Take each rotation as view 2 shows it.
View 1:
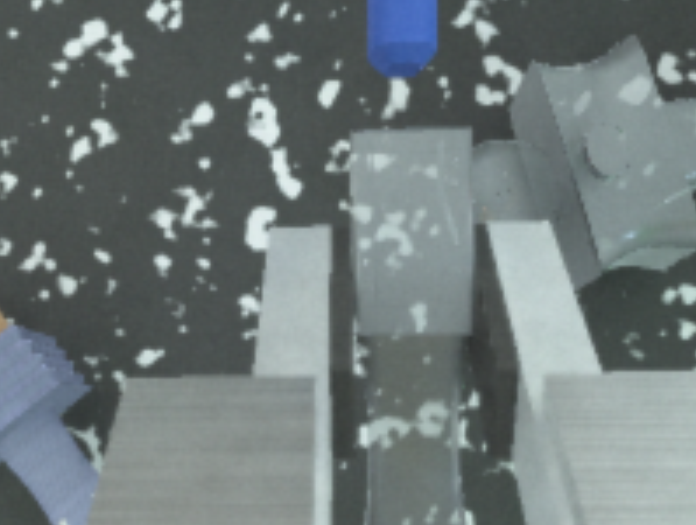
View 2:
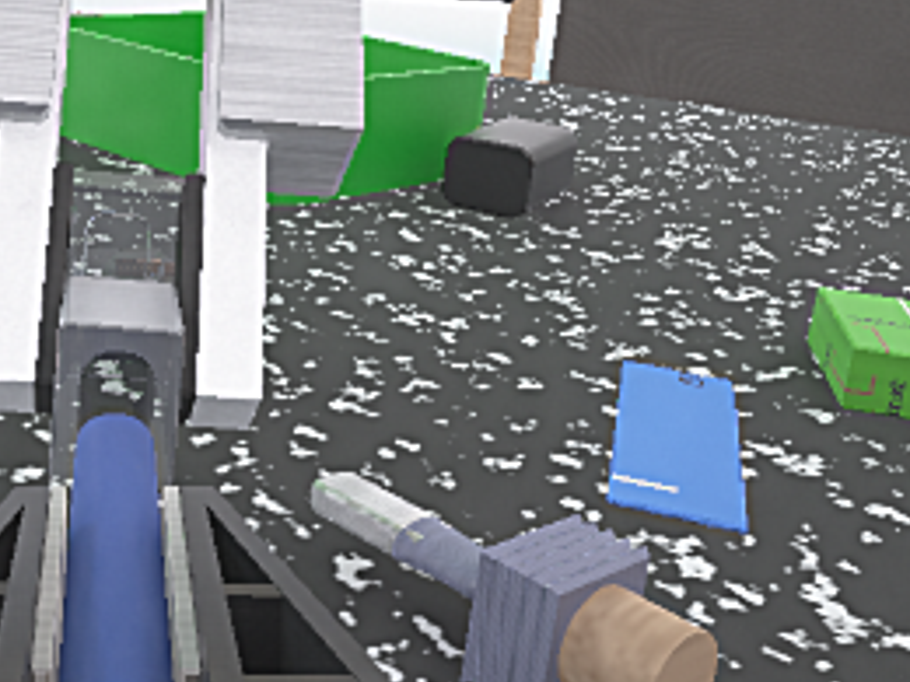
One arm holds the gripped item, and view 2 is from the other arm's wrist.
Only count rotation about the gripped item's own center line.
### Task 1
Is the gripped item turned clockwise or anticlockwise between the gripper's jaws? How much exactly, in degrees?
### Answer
0°
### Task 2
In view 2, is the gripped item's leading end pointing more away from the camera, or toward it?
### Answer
Toward
